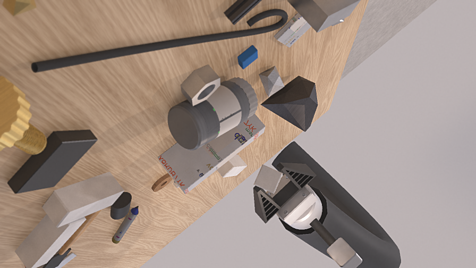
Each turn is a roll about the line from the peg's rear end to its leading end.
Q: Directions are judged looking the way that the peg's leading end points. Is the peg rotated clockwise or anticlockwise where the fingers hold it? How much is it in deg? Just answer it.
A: Clockwise, 23 deg

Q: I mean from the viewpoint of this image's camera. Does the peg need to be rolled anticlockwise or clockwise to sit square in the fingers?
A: Clockwise

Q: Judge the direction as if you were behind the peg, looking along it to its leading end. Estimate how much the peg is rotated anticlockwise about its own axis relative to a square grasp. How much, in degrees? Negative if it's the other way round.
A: -23
